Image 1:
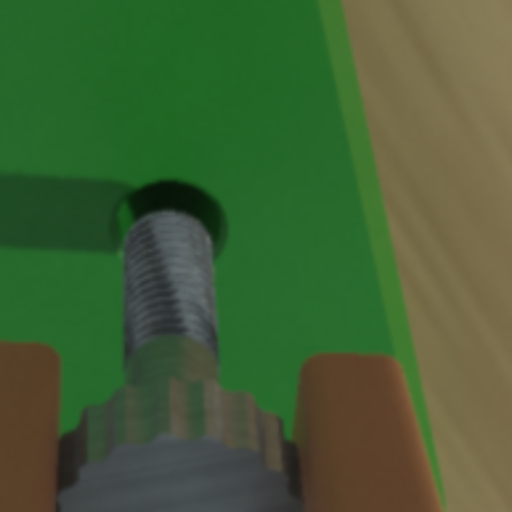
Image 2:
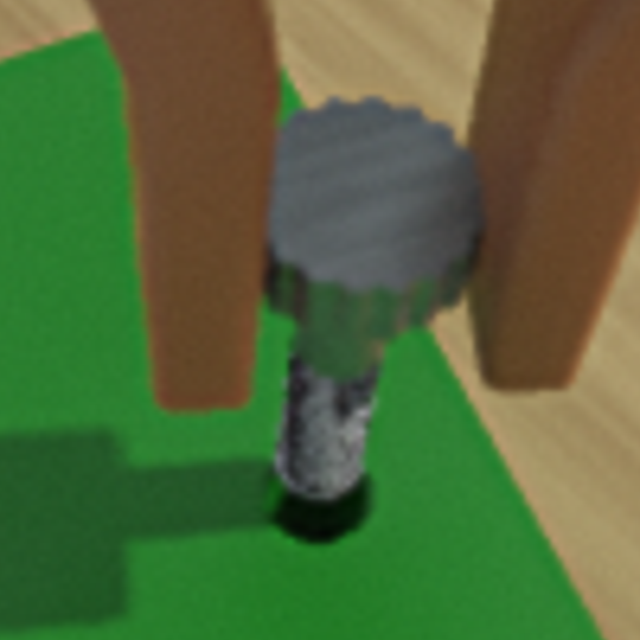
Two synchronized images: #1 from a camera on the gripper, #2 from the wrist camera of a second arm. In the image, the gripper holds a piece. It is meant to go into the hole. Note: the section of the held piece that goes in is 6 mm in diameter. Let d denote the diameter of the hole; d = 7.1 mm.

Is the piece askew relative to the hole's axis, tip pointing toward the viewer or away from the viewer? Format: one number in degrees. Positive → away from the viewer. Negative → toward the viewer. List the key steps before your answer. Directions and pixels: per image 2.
If it were straight, the piece would be seen about 33° from end-on
It's seen about 34° from end-on
Its tail end leans 34 - 33 = 1° away from the viewer, so its tip points toward the viewer
Answer: -1
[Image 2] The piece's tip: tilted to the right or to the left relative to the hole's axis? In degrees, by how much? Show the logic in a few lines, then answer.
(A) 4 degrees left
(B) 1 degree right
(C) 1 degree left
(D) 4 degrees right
Tip at [317, 462]
20 mm back along its center line: [349, 282]
If it were straight, that would be at [328, 284]
The difference has a component of 20.7 px to the right
At about 16.45 px/mm, that's 20.7 / 16.45 = 1.3 mm
Its tail end leans asin(1.3 / 20) = 4° that way, so its tip points to the left
Answer: A
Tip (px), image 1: [167, 246]
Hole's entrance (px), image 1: [168, 229]
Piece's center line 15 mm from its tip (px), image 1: [172, 384]
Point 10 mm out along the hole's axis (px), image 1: [161, 315]
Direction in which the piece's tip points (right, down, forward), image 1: [0.01, -0.67, 0.74]
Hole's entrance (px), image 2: [317, 496]
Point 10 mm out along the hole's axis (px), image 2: [322, 414]
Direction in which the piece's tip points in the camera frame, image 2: [-0.02, 0.45, 0.89]
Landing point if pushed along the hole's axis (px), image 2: [315, 487]
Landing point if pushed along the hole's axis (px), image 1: [169, 220]
